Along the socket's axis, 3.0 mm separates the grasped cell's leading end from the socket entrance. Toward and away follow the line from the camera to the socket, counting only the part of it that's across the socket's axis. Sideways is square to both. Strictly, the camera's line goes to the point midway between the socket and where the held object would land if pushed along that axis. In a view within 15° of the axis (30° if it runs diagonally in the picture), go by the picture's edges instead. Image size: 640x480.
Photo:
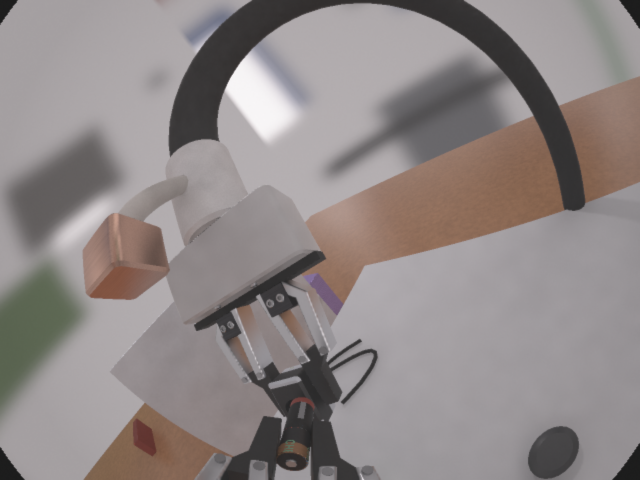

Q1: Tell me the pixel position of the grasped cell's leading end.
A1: (302, 406)

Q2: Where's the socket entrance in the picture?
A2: (296, 409)

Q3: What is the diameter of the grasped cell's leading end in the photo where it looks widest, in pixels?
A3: 24 px

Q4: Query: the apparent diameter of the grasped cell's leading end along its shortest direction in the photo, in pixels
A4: 18 px

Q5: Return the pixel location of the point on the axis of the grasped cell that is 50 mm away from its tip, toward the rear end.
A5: (291, 462)

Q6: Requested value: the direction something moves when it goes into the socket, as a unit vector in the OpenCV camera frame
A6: [0.29, 0.11, 0.95]

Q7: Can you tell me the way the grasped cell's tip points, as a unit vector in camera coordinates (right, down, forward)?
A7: [0.04, 0.13, 0.99]

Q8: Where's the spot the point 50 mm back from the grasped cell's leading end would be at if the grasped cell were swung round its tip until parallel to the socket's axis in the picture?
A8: (263, 457)

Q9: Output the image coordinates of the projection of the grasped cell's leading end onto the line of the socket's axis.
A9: (295, 411)

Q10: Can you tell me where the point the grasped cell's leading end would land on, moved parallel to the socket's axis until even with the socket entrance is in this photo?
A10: (304, 403)

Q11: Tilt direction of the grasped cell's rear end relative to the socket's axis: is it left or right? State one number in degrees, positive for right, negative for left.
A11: 13

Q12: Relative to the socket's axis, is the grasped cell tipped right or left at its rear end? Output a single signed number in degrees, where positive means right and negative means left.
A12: 13

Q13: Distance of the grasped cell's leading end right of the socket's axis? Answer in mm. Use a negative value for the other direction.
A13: 1.8

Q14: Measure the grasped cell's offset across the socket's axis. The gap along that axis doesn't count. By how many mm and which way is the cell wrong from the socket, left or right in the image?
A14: 1.8 mm right

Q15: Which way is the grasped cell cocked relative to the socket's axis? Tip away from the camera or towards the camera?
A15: away

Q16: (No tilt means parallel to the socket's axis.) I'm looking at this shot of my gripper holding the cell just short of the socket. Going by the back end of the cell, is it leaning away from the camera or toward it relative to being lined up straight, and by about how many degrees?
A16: Toward the camera, 8°

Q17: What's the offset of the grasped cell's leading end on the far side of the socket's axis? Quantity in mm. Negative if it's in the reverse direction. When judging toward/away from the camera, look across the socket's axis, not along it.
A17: -7.4

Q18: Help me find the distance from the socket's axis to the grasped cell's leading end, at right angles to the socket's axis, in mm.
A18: 7.6 mm
